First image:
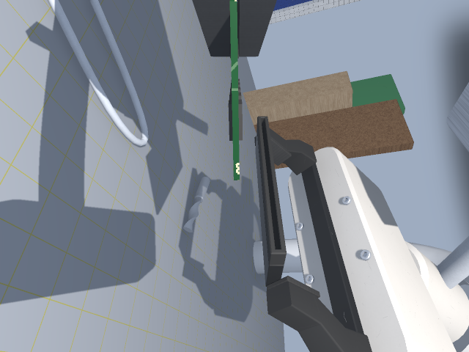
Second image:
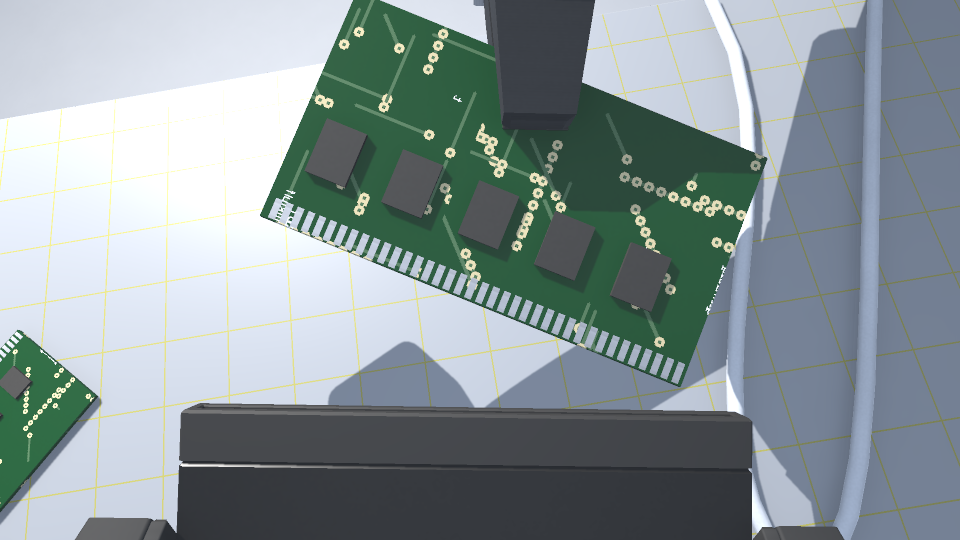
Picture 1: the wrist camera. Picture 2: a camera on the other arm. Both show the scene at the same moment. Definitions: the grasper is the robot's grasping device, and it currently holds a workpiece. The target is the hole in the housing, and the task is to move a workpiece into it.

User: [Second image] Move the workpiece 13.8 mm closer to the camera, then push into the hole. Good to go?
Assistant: No. Tilt the workpiece's tail end 21° left, pivoting on its leading end. Then make that move, and slide it straight in.
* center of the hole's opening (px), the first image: (268, 169)
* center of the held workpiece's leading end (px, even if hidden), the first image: (236, 140)
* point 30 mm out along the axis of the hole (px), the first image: (275, 107)
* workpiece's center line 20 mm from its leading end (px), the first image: (235, 86)
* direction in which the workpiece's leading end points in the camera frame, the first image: [0.02, 0.92, 0.39]
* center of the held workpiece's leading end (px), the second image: (469, 301)
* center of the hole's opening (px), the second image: (468, 410)
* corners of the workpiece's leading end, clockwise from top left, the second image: (268, 219), (271, 221), (667, 382), (671, 383)
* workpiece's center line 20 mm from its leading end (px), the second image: (513, 194)
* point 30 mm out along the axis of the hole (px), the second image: (472, 205)
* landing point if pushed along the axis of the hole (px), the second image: (468, 392)
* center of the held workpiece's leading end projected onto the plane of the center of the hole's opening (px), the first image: (236, 169)
